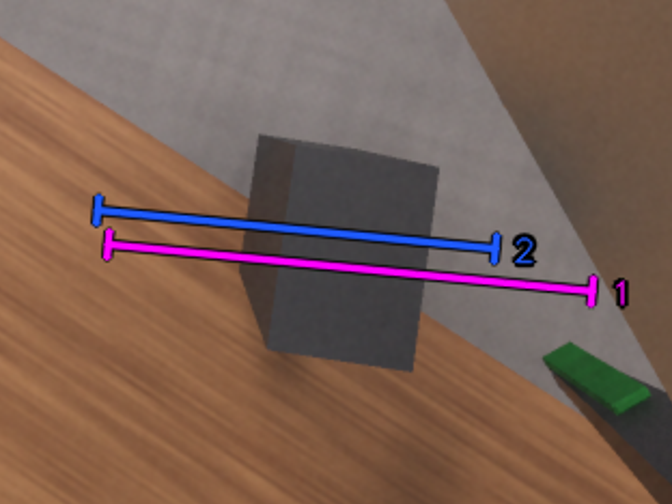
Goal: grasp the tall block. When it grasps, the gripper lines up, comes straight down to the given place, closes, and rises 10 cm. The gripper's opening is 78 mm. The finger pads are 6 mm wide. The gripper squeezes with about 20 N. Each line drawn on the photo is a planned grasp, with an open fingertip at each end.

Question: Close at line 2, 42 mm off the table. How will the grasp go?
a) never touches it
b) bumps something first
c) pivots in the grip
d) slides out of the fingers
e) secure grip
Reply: e
